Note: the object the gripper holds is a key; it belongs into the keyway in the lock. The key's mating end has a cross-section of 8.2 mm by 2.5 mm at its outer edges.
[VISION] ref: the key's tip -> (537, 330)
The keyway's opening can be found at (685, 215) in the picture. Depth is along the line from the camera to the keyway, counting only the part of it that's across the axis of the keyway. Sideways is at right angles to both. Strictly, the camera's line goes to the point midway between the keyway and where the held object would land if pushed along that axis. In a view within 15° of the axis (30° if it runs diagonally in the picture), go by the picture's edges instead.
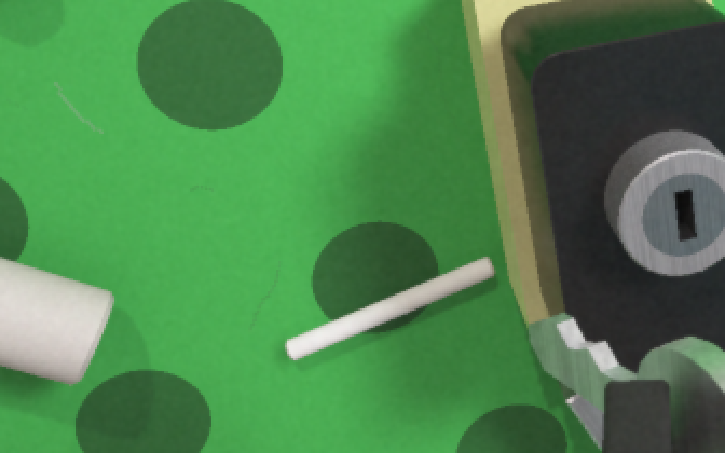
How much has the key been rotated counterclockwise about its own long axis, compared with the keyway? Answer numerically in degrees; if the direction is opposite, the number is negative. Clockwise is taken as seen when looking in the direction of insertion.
-3
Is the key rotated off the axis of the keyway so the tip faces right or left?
Left
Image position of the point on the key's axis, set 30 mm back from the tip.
(670, 418)
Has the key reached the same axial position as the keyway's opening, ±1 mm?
No
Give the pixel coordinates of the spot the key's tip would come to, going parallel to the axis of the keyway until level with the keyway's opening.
(503, 243)
